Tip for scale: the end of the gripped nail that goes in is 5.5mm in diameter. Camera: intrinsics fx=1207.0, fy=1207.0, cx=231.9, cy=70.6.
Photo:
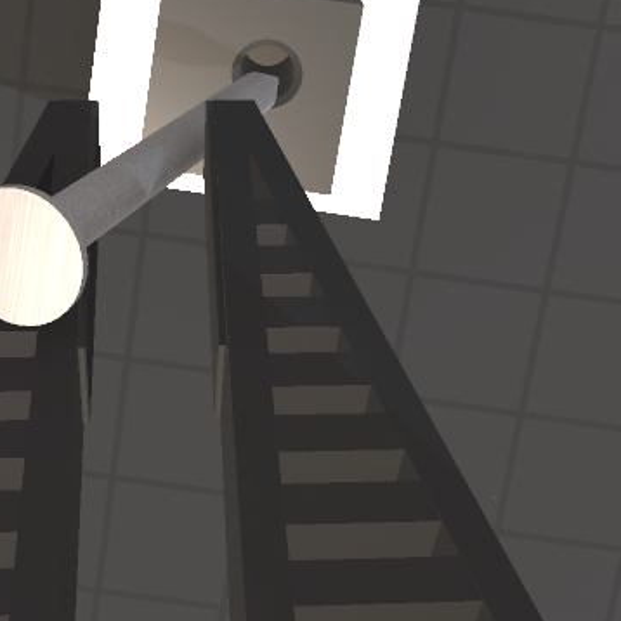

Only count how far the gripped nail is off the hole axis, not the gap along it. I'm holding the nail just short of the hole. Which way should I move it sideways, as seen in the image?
Left.

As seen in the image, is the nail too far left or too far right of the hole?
Too far right

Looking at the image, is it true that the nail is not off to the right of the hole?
No

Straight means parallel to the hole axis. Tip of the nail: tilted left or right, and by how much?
Right by 18°
